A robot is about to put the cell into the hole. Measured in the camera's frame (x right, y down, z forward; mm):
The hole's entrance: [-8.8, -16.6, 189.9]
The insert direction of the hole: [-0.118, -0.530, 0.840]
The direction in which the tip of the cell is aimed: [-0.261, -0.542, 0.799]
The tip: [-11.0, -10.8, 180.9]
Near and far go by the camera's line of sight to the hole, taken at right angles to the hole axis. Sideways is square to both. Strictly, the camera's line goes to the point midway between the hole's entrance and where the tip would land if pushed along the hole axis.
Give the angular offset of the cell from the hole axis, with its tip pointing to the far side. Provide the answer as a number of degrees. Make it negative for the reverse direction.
-3

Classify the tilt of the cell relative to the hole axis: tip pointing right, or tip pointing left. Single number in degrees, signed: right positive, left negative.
-8

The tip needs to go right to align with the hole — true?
yes
